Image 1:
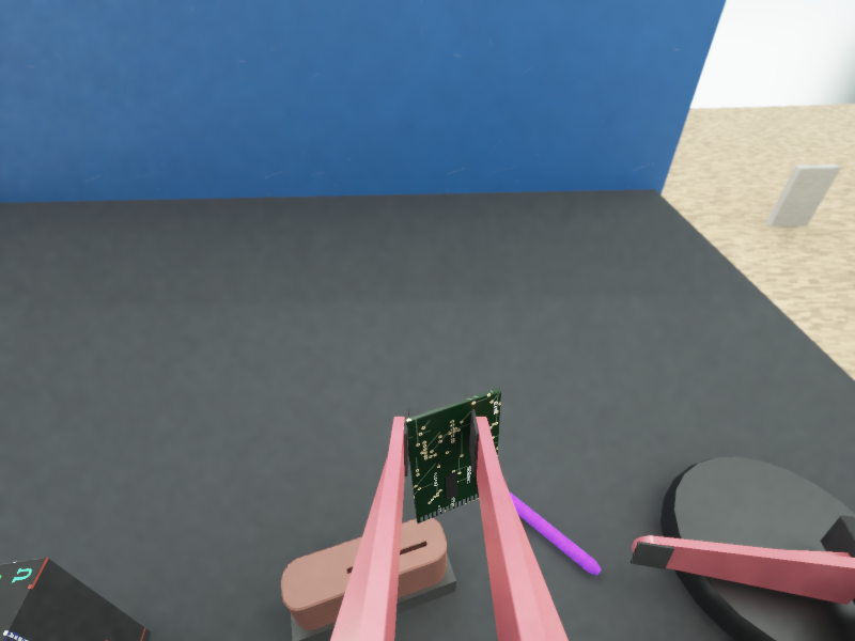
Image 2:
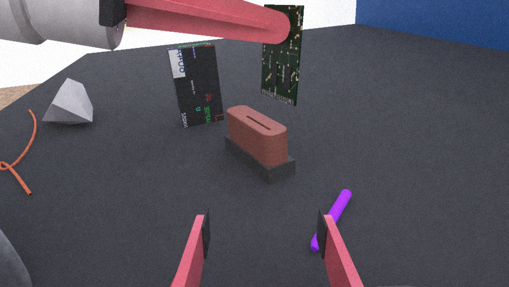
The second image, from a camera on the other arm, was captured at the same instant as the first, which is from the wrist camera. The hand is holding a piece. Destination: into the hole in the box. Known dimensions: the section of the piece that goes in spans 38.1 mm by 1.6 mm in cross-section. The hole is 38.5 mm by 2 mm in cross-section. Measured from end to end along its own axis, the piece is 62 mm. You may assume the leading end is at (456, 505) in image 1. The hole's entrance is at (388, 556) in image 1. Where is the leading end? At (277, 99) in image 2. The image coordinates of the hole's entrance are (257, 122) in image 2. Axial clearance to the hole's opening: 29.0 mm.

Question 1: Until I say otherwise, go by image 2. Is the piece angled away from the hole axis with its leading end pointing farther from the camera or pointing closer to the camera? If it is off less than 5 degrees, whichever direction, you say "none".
none

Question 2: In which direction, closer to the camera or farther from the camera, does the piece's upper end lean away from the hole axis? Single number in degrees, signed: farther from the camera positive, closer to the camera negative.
3

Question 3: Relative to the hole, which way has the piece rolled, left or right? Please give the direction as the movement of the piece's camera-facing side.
Right

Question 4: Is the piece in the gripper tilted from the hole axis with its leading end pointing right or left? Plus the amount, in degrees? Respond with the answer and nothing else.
Left, 6 degrees

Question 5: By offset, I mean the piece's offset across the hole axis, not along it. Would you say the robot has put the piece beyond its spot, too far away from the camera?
No

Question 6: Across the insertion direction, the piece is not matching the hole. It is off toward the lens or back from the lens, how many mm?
Toward the lens, 29.4 mm.

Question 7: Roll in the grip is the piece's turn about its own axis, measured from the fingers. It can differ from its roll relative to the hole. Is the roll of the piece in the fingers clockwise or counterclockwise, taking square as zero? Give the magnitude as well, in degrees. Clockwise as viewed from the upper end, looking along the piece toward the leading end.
Counterclockwise, 23 degrees
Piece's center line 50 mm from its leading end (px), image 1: (455, 426)
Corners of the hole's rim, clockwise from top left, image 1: (347, 568), (426, 540), (427, 544), (347, 573)
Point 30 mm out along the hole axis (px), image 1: (382, 526)
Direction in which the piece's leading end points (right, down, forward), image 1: [0.05, 0.84, 0.54]
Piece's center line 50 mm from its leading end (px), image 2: (281, 24)
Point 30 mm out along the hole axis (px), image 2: (255, 87)
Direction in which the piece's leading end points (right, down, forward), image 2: [-0.02, 0.91, 0.40]
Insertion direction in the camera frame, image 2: [0.08, 0.89, 0.45]
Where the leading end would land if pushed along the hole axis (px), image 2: (279, 136)
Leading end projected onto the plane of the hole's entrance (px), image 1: (455, 535)

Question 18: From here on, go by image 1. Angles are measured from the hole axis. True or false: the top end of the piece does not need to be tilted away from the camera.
True

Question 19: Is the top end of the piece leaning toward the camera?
No

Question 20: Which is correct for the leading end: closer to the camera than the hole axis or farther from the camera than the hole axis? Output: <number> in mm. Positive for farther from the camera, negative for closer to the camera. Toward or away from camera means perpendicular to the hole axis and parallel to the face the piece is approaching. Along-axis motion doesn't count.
6.6

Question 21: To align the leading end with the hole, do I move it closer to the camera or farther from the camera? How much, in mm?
Closer, 6.6 mm
